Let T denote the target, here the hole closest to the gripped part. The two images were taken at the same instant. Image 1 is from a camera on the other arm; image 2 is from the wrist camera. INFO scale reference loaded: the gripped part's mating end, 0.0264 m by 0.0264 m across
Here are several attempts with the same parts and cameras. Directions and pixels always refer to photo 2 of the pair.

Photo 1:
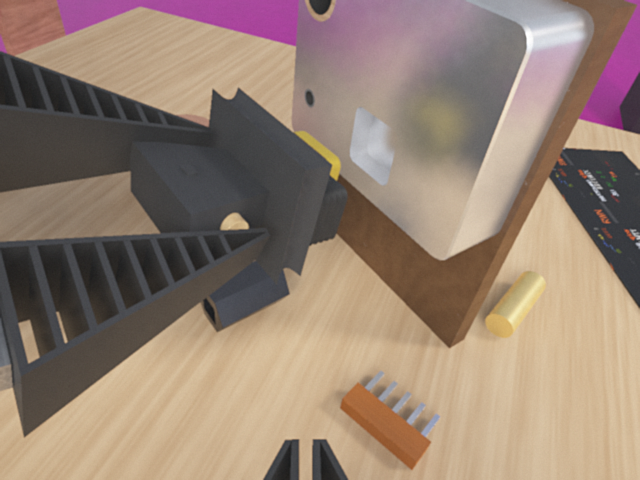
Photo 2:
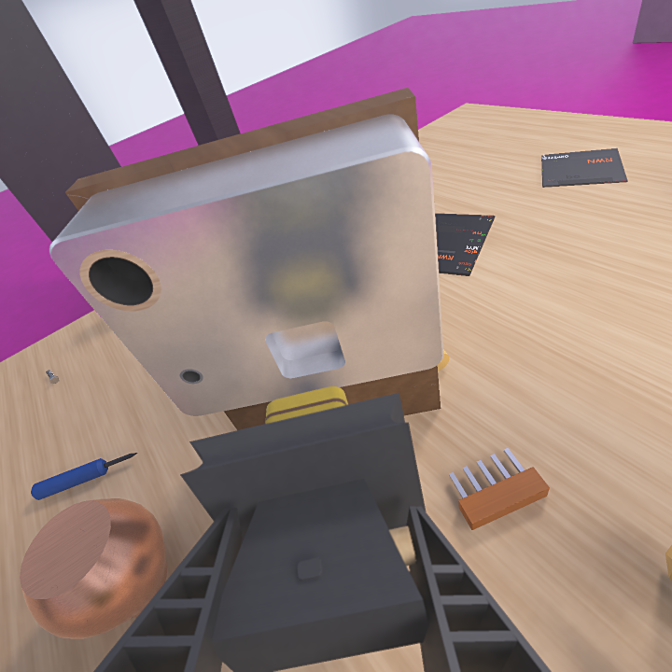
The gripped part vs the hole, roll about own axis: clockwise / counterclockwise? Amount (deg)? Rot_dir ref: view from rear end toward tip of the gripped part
0.3° clockwise
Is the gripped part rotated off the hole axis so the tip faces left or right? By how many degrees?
0.3° left
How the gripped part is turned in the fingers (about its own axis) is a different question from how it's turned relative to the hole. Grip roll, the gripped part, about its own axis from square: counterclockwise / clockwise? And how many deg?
14.6° counterclockwise
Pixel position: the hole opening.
[306, 351]
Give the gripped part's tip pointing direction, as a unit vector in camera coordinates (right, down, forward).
[-0.08, -0.55, 0.83]

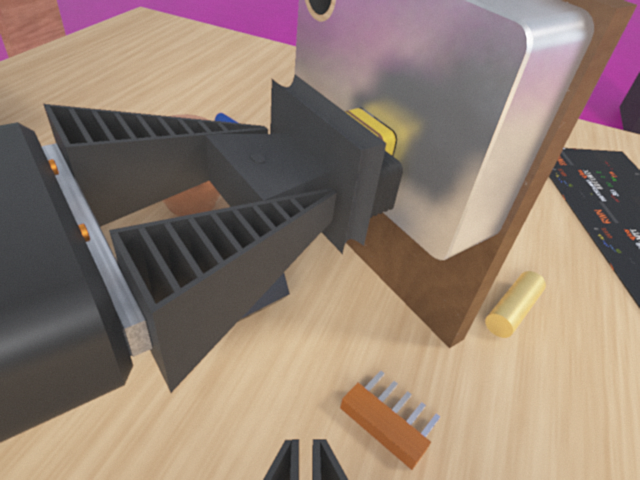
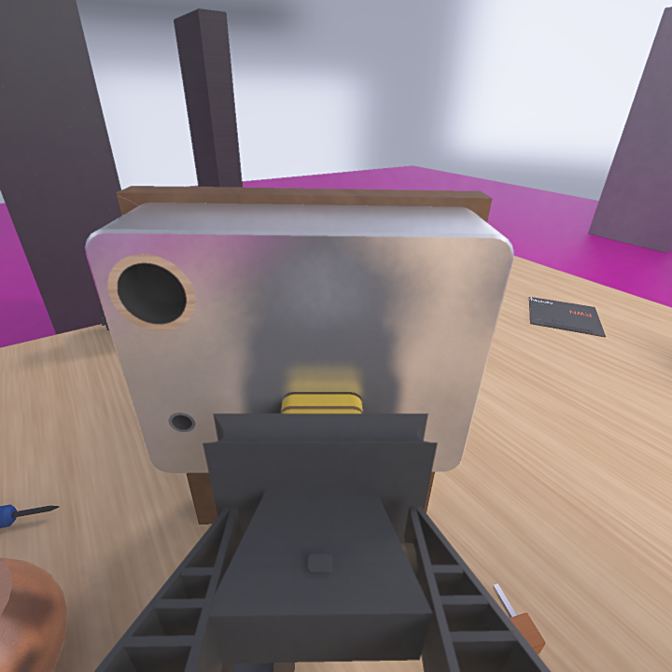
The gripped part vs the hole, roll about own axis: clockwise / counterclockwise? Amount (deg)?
0.0°
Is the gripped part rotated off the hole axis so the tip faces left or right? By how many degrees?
0.0°
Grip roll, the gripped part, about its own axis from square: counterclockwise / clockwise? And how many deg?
0.0°
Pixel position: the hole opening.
[322, 422]
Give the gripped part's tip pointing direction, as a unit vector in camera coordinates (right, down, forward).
[-0.02, -0.51, 0.86]
